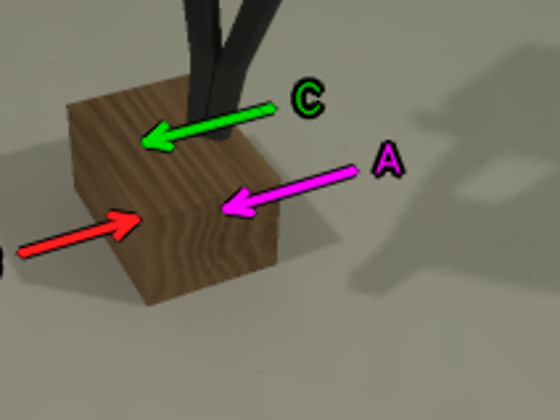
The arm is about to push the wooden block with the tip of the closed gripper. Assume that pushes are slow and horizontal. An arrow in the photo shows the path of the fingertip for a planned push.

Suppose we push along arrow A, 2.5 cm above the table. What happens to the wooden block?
It slides, and turns clockwise by about 20° (seen from above).
